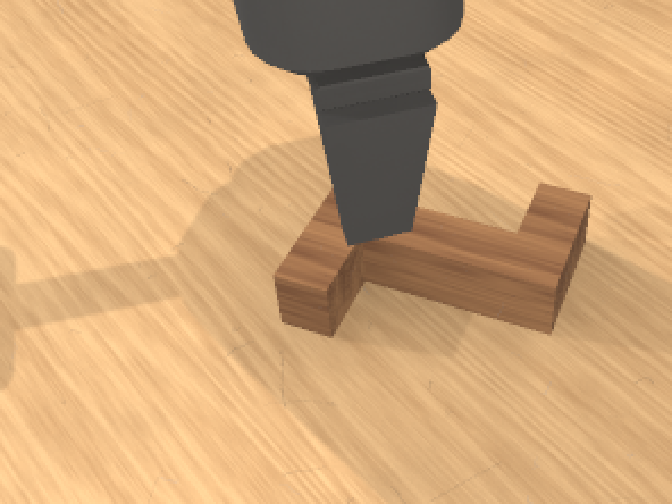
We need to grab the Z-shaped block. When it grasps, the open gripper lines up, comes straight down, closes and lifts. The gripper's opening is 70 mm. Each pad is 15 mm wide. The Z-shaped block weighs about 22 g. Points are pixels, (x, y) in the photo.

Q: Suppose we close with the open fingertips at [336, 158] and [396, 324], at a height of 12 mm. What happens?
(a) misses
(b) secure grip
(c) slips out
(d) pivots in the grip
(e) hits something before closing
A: b
